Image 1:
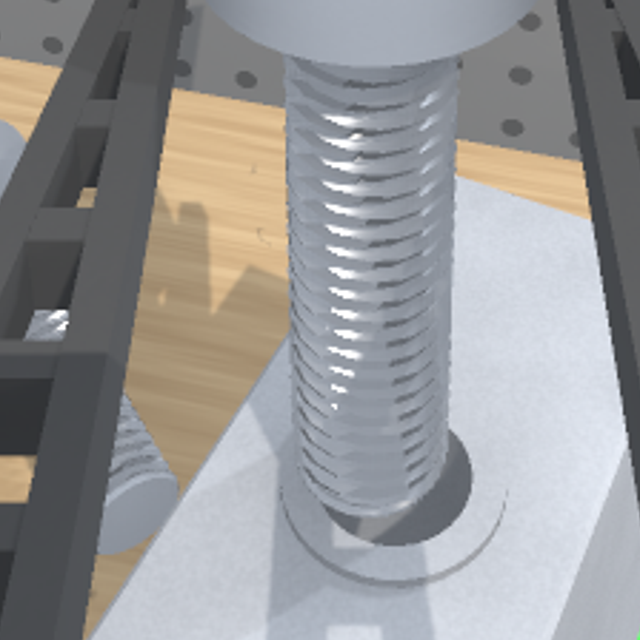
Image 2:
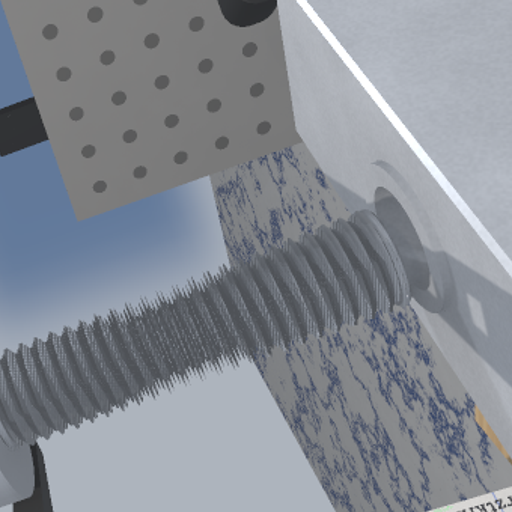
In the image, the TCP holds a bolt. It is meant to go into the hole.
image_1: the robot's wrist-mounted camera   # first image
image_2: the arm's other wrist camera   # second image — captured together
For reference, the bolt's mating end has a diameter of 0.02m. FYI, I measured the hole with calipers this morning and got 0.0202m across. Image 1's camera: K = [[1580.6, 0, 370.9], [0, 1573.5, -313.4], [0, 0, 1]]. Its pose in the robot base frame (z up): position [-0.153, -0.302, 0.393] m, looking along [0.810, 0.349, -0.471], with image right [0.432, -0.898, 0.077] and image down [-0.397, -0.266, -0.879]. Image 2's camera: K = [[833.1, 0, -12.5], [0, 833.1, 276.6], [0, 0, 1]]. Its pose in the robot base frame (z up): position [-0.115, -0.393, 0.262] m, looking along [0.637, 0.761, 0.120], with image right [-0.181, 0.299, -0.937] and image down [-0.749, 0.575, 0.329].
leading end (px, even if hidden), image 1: (369, 452)
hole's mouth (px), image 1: (393, 473)
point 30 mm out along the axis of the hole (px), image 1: (395, 304)
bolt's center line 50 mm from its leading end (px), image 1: (370, 154)
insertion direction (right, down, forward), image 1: [0.00, 0.90, 0.44]
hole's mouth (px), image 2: (401, 238)
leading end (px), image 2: (386, 256)
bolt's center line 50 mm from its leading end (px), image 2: (130, 354)
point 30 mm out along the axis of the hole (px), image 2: (240, 300)
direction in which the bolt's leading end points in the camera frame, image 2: [0.91, -0.38, -0.18]
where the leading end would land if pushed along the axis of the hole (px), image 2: (402, 250)
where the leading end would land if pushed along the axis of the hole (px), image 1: (369, 467)
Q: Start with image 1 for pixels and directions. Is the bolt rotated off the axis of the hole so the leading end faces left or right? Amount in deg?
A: 0 degrees
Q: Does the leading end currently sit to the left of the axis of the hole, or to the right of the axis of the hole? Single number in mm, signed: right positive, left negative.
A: -3.1
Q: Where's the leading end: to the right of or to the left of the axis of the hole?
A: left
